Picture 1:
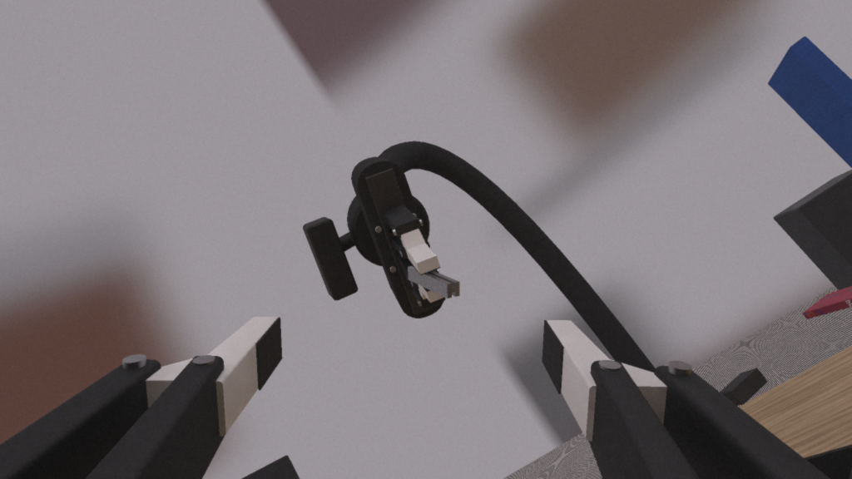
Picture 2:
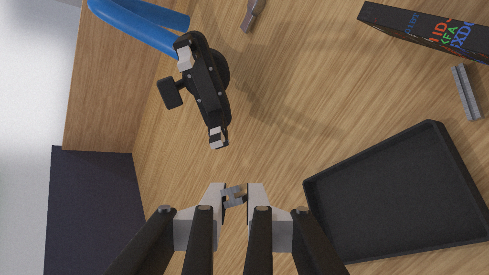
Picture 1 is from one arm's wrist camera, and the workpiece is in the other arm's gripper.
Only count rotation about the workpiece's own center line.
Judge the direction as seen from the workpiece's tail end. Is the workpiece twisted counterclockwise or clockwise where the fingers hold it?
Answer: counterclockwise
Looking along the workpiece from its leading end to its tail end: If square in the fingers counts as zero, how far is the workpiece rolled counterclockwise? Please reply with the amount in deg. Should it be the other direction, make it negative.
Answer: -16
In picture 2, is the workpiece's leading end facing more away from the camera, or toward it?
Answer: away
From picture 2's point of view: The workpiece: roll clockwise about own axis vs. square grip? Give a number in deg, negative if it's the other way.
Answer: -16
